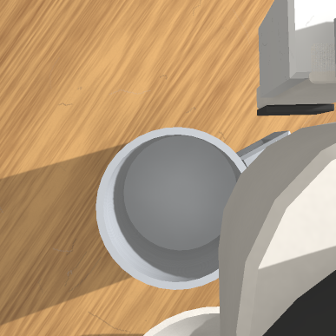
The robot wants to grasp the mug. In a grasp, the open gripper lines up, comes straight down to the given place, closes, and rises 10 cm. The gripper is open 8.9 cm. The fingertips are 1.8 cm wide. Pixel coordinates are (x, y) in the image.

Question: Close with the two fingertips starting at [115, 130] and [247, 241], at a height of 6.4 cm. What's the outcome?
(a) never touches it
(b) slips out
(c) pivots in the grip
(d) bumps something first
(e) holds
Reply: e
